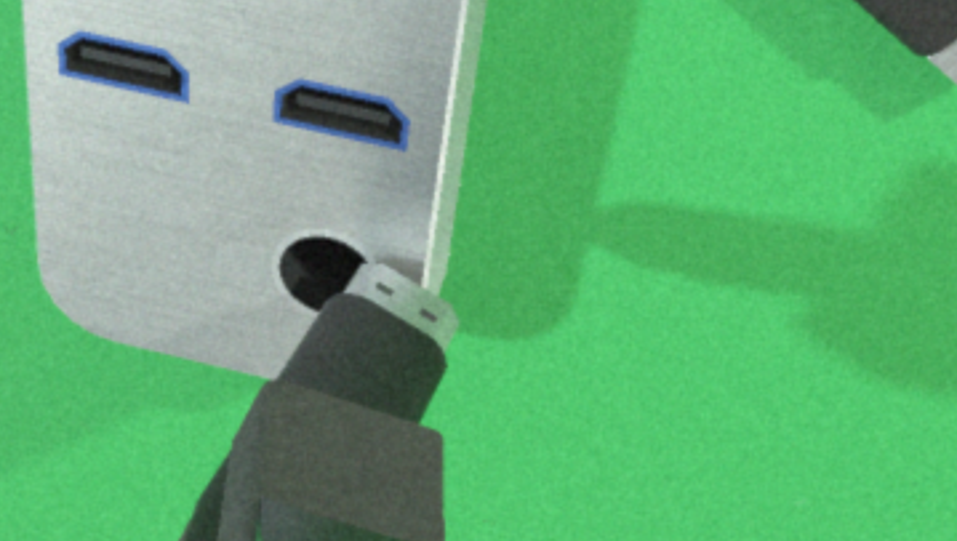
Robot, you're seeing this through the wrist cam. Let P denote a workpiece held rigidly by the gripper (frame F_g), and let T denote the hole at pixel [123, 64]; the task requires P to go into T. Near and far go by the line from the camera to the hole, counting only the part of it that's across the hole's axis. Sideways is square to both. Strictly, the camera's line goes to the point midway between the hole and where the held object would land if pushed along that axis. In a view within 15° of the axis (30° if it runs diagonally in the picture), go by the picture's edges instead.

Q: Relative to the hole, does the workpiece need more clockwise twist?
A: No.
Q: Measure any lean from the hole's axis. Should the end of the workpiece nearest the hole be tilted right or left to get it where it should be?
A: left
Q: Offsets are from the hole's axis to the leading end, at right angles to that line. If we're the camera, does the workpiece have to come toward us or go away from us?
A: toward us
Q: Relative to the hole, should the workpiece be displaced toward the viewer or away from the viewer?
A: Toward the viewer
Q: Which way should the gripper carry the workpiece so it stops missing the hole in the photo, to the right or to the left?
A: It should carry it to the left.
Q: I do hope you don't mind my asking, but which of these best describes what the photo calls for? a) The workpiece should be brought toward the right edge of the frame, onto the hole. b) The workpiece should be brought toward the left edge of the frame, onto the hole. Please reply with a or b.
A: b
